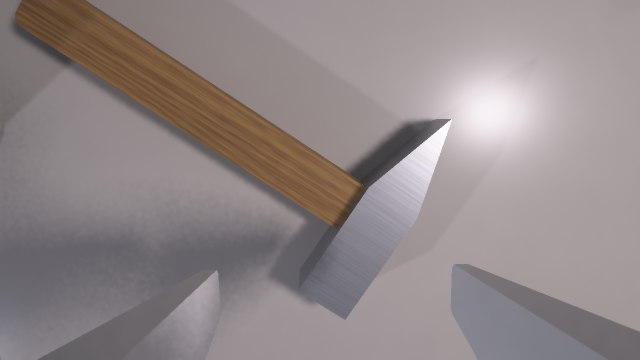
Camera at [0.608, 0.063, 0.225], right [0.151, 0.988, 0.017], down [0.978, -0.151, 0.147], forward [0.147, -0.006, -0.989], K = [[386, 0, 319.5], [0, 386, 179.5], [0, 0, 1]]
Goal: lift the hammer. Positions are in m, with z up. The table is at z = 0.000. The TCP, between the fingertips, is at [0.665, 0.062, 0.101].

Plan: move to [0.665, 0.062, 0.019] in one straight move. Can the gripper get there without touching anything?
No.
